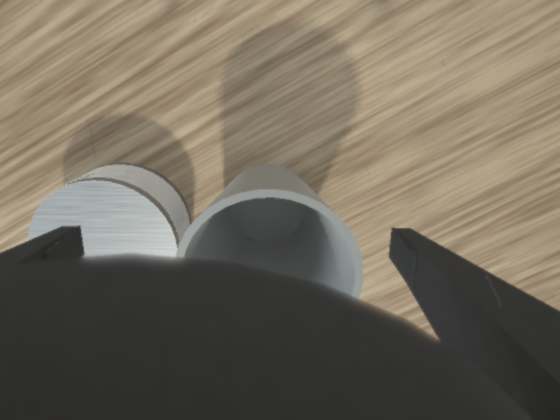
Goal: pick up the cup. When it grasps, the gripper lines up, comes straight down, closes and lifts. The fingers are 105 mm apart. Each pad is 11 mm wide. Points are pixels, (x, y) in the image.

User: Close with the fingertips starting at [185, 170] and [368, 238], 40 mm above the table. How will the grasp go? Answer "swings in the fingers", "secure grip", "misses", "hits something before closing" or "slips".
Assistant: secure grip
